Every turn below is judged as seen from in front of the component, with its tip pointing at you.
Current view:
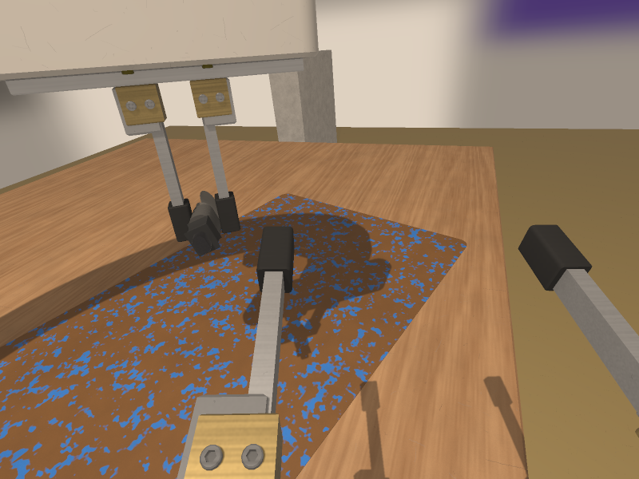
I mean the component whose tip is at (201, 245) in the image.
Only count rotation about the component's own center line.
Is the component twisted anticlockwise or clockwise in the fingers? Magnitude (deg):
Anticlockwise, 17°
